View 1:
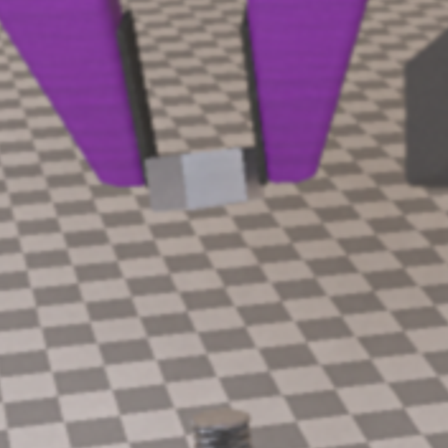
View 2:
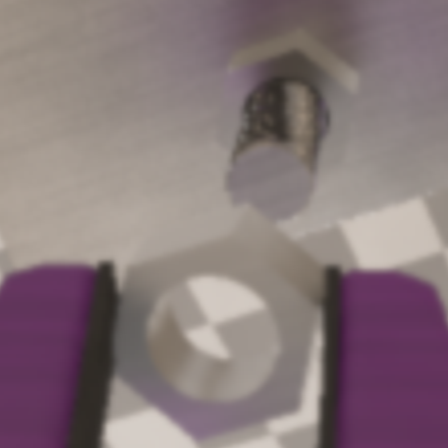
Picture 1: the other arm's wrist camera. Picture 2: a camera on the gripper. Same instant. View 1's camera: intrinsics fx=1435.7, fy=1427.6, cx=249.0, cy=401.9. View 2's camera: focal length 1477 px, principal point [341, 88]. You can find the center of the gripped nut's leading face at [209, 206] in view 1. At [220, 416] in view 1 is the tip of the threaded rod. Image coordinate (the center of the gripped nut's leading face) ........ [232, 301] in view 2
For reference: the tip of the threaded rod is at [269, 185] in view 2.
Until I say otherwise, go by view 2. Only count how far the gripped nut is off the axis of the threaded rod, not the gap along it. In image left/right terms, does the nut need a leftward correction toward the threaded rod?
No

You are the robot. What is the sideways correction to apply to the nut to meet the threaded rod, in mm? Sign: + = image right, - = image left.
+0.7 mm

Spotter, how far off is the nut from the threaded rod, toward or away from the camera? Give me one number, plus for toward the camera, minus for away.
+2.6 mm

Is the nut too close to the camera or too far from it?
Too close

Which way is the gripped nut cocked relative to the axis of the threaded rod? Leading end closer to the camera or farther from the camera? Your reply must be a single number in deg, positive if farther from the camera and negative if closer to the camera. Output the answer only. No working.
4

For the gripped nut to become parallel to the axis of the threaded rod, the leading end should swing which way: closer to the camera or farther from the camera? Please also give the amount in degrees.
closer, 4 degrees

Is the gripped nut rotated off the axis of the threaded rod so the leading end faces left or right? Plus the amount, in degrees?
right, 5 degrees

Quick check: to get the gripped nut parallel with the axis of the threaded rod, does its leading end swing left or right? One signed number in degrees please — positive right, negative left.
-5
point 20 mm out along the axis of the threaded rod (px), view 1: [209, 266]
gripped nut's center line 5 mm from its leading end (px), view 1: [204, 166]
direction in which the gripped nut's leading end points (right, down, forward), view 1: [0.12, 0.98, 0.17]
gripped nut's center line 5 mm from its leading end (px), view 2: [218, 329]
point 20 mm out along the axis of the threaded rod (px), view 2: [244, 288]
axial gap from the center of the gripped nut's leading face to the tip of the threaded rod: 27.3 mm
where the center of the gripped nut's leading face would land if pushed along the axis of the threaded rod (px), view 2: [268, 156]
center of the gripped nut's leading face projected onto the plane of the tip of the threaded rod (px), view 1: [223, 411]
